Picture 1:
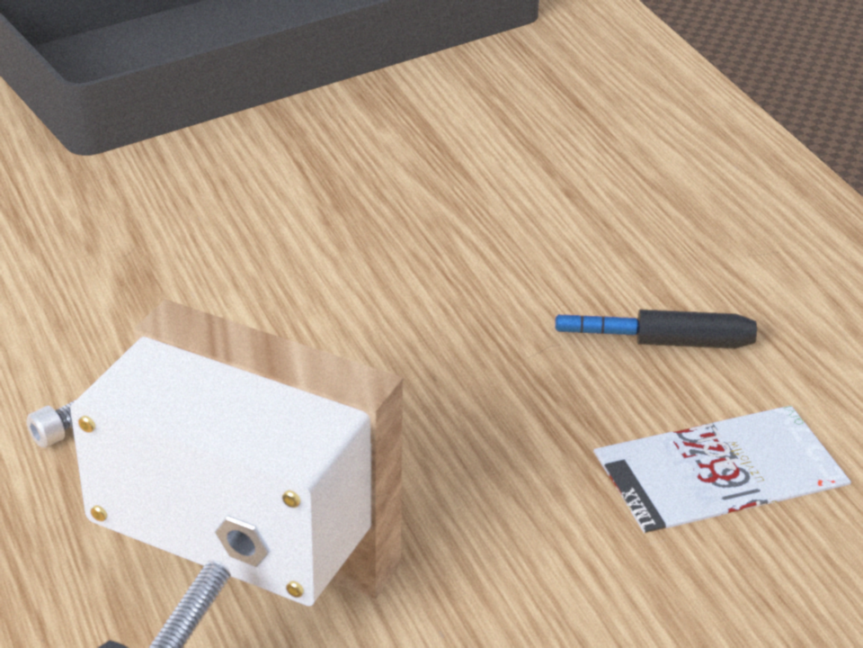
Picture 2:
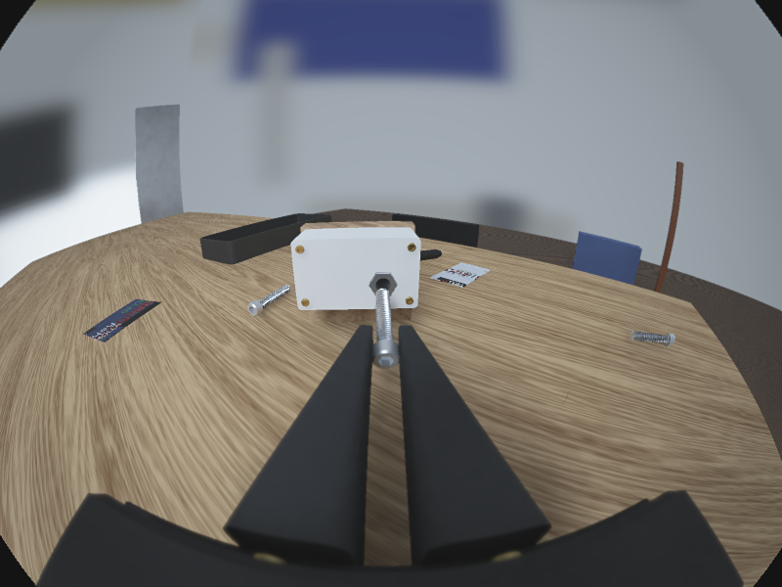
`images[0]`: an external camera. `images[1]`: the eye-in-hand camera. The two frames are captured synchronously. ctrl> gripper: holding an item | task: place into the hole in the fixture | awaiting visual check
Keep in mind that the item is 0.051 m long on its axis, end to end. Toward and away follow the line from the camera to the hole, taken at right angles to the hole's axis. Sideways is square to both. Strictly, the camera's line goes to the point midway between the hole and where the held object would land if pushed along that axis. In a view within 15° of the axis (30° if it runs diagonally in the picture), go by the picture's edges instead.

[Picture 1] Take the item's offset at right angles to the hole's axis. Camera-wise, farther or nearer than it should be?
Farther
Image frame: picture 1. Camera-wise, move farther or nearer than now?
Nearer
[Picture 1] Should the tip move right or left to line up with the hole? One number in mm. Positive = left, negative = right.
-0.1
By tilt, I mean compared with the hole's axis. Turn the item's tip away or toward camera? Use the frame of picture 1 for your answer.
away
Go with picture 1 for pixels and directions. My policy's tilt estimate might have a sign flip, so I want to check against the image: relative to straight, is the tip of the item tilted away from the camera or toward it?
The tip is tilted toward the camera.
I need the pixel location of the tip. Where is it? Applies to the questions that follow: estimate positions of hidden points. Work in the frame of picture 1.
(219, 568)
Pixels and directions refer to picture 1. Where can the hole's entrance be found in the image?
(241, 543)
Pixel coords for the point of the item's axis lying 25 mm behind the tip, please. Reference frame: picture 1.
(170, 640)
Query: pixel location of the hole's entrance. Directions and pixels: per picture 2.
(383, 285)
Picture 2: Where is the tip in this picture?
(382, 293)
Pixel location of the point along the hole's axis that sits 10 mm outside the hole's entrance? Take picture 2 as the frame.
(384, 291)
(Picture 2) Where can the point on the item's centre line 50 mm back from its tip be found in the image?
(386, 359)
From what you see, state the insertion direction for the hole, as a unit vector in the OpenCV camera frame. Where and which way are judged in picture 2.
[-0.09, -0.39, 0.91]
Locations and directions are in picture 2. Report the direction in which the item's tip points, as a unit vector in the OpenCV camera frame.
[-0.07, -0.58, 0.81]
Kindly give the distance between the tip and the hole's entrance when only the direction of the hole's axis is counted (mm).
9.8 mm
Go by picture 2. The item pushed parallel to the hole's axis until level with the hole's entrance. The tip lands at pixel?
(381, 287)
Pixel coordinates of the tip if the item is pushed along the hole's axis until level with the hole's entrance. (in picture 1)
(238, 545)
